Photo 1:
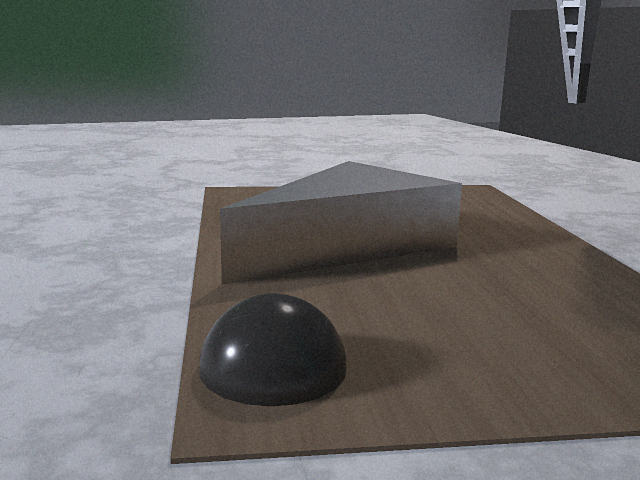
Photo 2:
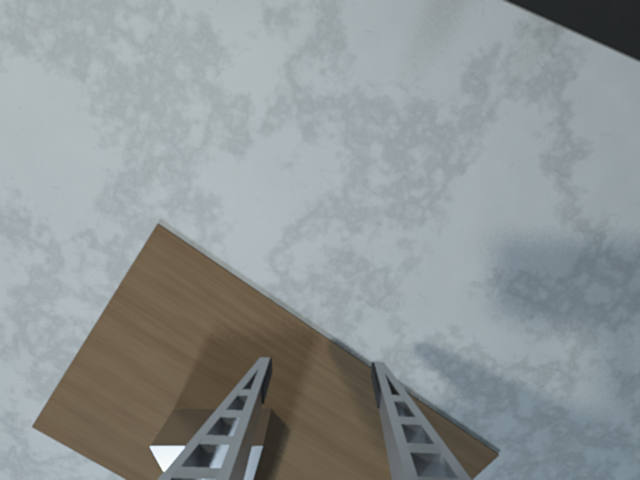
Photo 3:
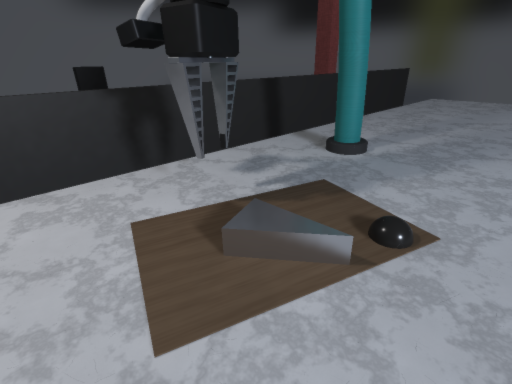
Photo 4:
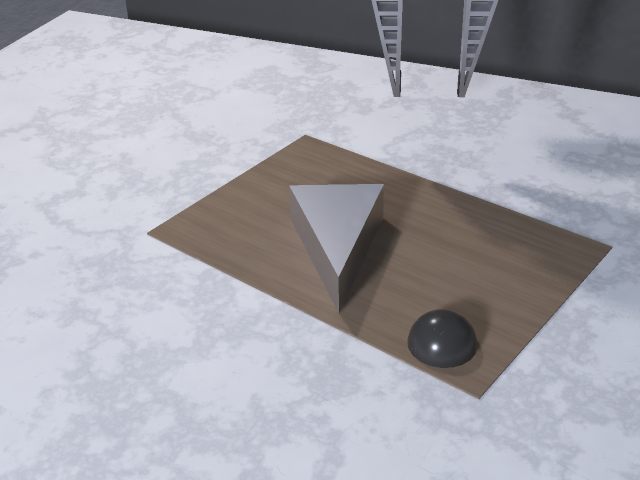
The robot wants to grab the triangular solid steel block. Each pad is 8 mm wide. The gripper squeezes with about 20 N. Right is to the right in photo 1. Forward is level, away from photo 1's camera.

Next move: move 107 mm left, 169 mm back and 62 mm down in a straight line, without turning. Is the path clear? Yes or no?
Yes
